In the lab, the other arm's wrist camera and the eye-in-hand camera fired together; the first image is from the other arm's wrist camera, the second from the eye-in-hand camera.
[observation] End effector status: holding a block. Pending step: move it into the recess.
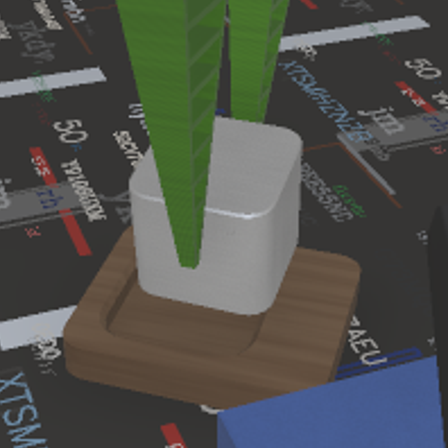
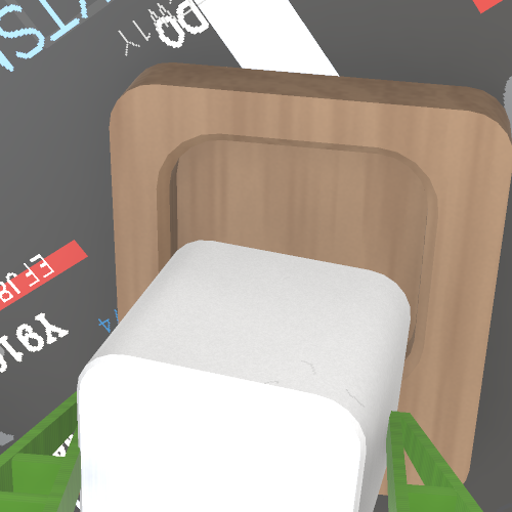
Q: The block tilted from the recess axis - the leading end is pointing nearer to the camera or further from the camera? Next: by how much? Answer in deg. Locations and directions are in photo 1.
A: 7 degrees further

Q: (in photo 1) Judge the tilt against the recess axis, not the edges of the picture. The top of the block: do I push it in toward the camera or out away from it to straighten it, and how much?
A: Out away from the camera, 7 degrees

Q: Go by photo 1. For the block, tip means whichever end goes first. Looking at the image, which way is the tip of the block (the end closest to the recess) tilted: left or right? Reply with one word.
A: right

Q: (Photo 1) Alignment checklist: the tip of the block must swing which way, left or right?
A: left

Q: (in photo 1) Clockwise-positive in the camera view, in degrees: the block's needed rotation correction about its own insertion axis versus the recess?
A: -2°

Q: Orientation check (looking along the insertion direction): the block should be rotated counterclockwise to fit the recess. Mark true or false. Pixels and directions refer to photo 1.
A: True

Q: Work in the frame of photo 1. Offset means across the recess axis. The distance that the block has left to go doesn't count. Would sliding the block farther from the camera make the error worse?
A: No

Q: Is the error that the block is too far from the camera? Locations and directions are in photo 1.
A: No

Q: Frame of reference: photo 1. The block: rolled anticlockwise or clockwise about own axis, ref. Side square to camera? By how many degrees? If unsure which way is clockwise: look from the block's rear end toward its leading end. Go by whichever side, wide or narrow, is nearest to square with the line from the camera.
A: 19 degrees clockwise
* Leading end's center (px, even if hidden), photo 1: [219, 259]
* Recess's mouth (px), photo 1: [190, 297]
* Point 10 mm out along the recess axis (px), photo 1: [190, 273]
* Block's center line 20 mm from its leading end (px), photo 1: [218, 212]
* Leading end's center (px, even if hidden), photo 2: [282, 360]
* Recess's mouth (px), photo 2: [293, 269]
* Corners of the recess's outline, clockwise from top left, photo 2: [165, 139], [432, 162], [409, 388], [170, 363]
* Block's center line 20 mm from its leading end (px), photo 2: [251, 422]
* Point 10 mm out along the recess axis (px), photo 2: [285, 294]
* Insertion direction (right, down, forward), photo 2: [0.11, -0.47, 0.87]
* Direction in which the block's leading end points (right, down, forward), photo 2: [0.23, -0.46, 0.86]
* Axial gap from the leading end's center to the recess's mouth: 17 mm
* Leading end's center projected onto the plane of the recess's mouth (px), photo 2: [295, 313]
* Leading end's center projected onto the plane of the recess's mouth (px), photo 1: [219, 301]
